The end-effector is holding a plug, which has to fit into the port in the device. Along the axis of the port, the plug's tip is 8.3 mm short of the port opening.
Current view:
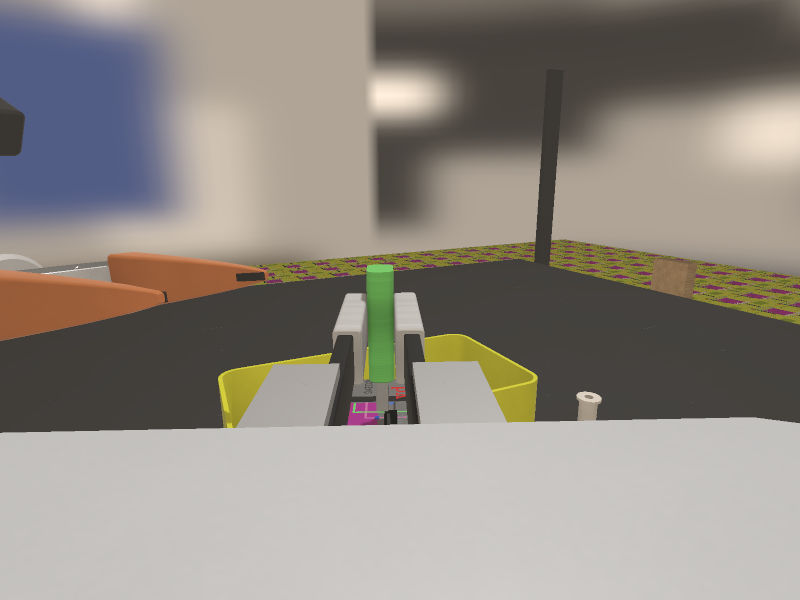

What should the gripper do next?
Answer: Move the plug 3.1 mm right and 4.4 mm away from the camera. Then slide it straight in.

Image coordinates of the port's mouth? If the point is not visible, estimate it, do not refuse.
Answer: (390, 417)

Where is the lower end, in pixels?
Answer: (382, 404)

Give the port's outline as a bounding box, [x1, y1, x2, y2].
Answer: [384, 409, 397, 426]

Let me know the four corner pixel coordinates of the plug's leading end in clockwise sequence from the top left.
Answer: (377, 397), (388, 397), (388, 411), (376, 411)

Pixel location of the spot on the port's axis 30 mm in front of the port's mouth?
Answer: (389, 346)

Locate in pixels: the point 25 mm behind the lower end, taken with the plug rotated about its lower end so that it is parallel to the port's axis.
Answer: (381, 342)

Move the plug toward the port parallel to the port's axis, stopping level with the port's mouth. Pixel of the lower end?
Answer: (382, 423)
